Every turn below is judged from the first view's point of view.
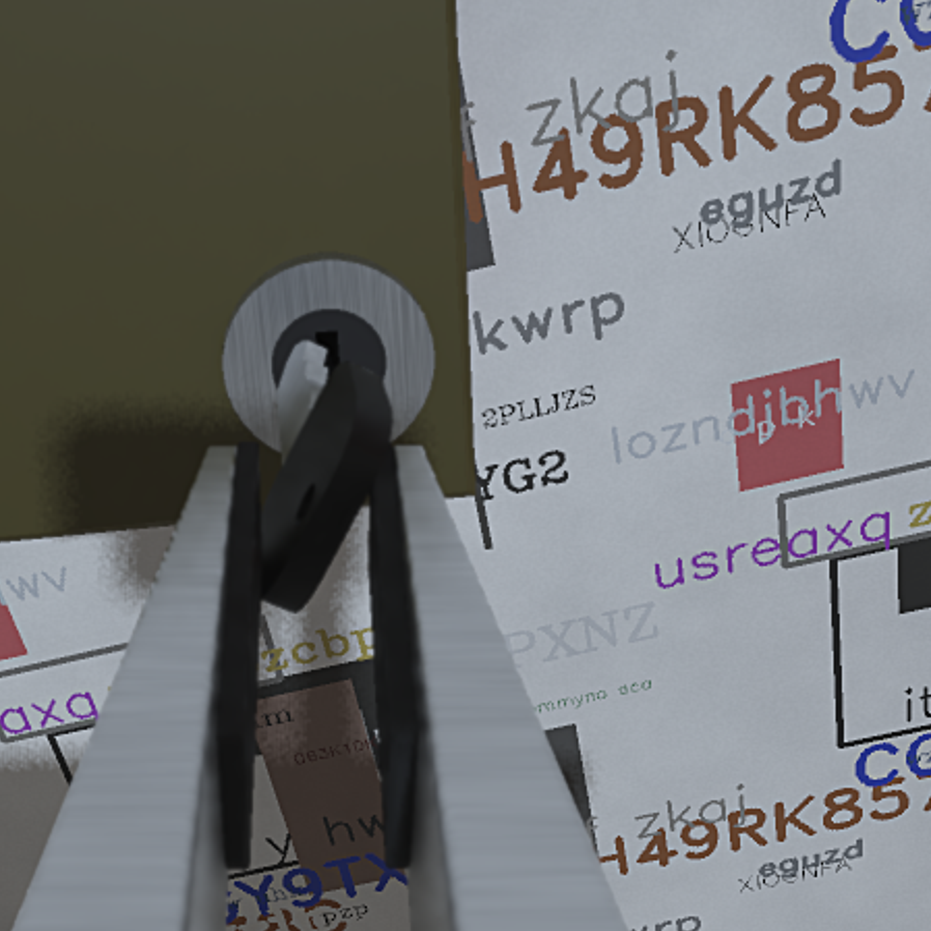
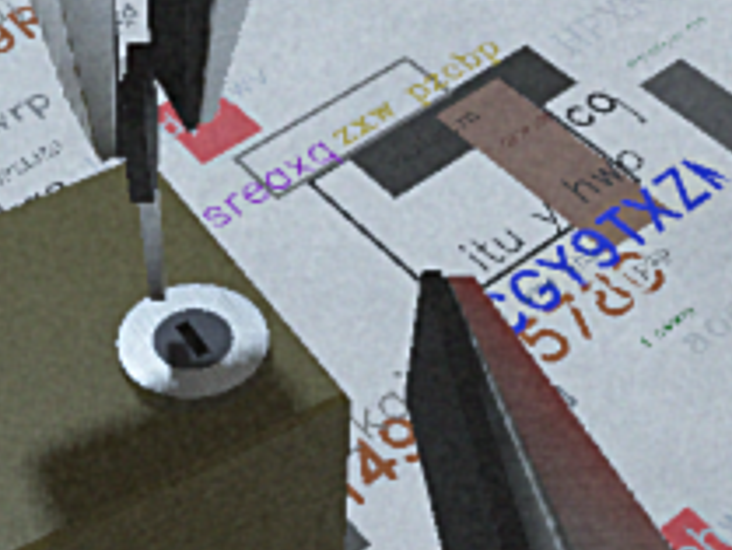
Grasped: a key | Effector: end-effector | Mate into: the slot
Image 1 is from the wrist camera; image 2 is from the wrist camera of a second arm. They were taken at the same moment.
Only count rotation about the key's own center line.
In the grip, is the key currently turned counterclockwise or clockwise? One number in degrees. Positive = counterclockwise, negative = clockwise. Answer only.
-26
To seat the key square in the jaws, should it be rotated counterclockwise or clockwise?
Counterclockwise
